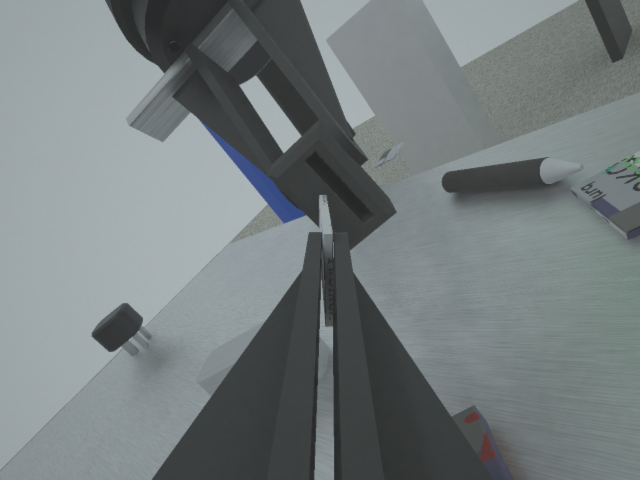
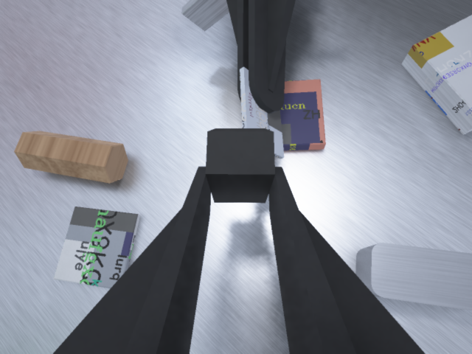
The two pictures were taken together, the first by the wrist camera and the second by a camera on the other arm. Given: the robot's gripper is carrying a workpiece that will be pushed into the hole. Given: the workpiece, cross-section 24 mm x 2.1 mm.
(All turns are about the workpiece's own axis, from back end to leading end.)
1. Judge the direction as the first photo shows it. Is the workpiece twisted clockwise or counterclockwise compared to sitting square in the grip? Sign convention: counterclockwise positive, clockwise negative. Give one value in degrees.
2
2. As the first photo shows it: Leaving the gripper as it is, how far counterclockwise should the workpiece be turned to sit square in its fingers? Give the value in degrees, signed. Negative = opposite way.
-2
